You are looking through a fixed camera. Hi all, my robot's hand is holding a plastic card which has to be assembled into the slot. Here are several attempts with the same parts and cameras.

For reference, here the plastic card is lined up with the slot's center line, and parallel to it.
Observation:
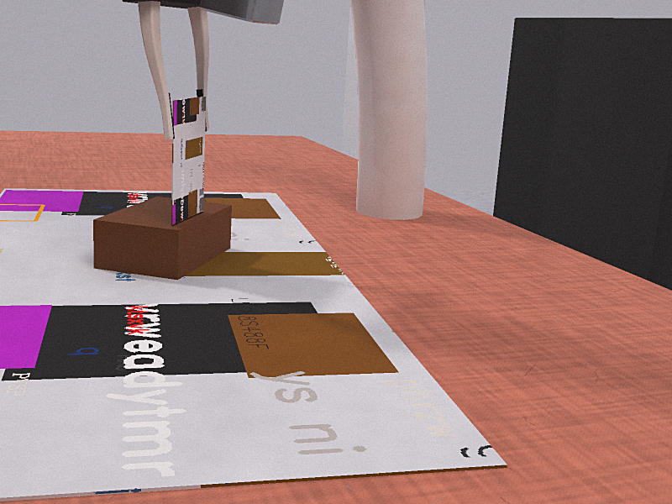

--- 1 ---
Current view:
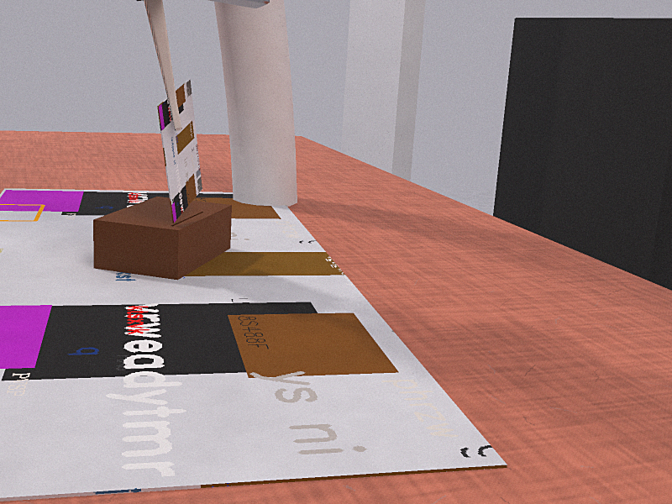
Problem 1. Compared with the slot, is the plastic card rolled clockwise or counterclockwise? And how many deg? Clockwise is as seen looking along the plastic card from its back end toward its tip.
Counterclockwise, 1°
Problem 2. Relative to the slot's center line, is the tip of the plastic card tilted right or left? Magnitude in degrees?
Right, 7°
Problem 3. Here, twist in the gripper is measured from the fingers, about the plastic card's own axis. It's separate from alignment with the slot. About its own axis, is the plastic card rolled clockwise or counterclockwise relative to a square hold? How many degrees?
Clockwise, 28°
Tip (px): (188, 205)

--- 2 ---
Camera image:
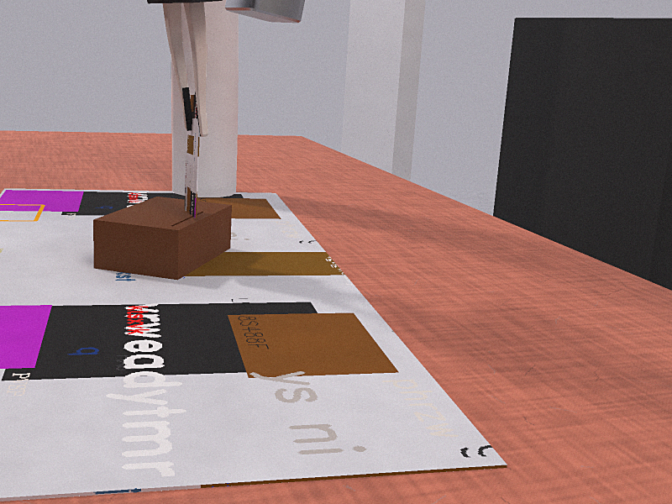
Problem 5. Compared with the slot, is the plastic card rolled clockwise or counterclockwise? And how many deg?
Counterclockwise, 33°
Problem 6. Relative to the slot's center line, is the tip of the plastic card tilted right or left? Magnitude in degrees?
Left, 1°
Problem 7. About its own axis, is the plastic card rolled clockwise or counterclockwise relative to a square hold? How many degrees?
Clockwise, 9°
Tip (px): (190, 213)
